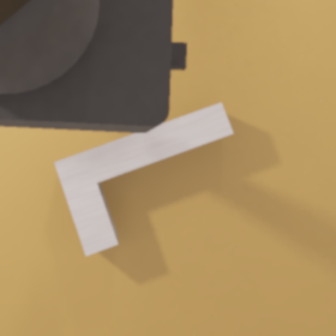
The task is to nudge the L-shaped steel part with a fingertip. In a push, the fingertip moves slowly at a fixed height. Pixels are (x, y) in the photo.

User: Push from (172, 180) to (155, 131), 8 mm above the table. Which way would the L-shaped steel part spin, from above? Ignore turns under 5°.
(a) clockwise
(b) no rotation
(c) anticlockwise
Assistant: c
